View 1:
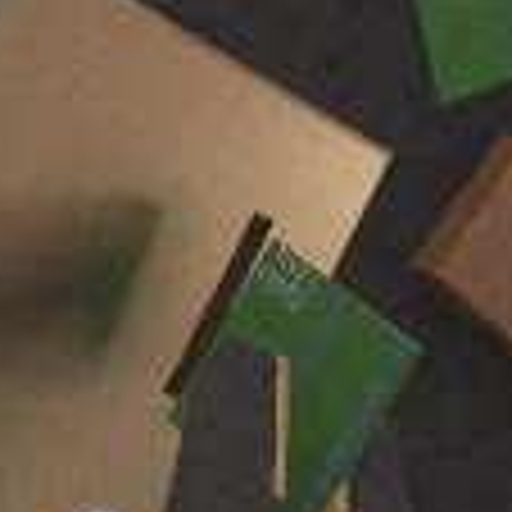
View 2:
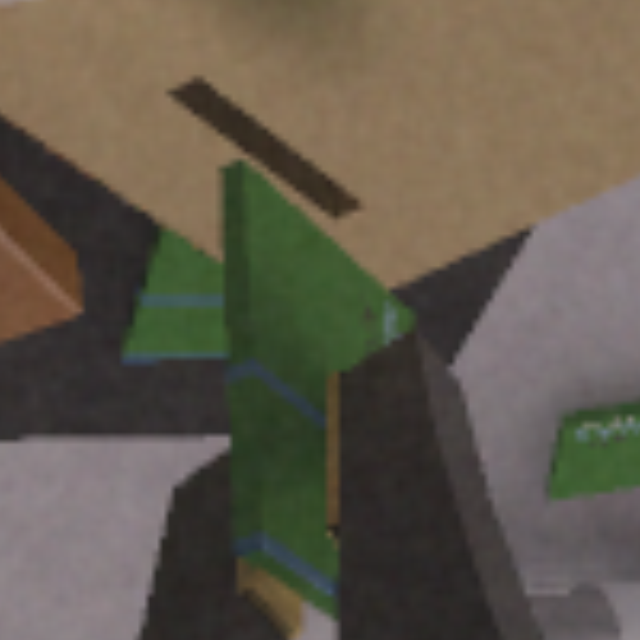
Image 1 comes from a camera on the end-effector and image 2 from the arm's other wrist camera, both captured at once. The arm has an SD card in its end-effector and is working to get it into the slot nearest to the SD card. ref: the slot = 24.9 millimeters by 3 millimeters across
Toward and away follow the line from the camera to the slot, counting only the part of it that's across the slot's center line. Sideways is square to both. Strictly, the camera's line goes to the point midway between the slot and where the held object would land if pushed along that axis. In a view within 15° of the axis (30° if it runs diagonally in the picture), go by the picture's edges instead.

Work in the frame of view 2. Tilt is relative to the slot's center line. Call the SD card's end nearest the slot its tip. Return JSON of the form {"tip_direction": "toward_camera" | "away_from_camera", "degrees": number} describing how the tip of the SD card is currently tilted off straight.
{"tip_direction": "away_from_camera", "degrees": 6}
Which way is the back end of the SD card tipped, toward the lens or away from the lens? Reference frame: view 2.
Toward the lens
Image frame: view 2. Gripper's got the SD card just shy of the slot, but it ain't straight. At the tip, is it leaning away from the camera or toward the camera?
Away
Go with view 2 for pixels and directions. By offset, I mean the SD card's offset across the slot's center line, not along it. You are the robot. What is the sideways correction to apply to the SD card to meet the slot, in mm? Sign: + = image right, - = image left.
-2 mm
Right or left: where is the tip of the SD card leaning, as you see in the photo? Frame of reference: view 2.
right
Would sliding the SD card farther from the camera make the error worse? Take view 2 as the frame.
No
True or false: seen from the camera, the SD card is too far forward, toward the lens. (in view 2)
True
